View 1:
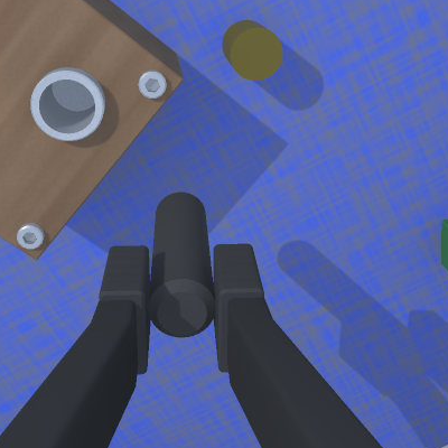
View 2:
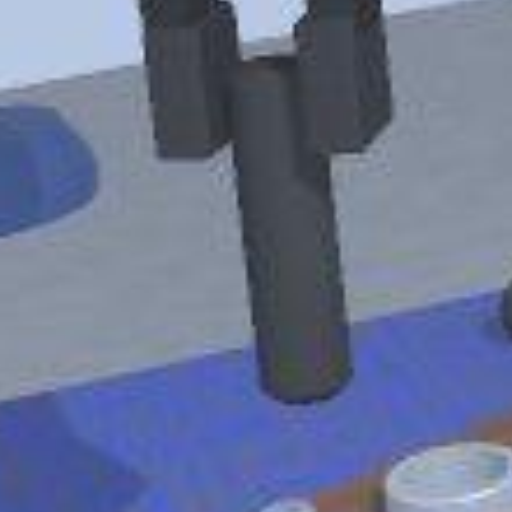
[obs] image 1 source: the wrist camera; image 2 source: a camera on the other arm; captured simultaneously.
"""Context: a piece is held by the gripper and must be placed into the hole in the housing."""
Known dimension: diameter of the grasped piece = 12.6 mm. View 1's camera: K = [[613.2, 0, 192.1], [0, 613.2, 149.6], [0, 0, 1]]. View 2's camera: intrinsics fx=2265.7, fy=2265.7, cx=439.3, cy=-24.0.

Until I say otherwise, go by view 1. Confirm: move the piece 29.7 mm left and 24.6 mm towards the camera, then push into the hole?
No. Swing the piece's rear end 2.8° right, pivoting on its tip. Then make that move, and slide it straight in.
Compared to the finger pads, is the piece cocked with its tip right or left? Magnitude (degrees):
0.0°
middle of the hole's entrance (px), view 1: (67, 106)
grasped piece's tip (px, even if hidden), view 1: (180, 212)
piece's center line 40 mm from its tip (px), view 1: (181, 297)
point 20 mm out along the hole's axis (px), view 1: (55, 130)
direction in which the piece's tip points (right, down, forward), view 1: [-0.02, -0.31, 0.95]
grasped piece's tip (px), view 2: (308, 392)
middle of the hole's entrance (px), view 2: (454, 470)
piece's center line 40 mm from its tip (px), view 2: (274, 102)
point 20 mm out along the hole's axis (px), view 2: (429, 311)
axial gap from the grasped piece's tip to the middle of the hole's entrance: 0.4 mm
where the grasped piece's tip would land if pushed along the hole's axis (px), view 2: (308, 394)
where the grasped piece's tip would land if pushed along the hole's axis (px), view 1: (180, 211)
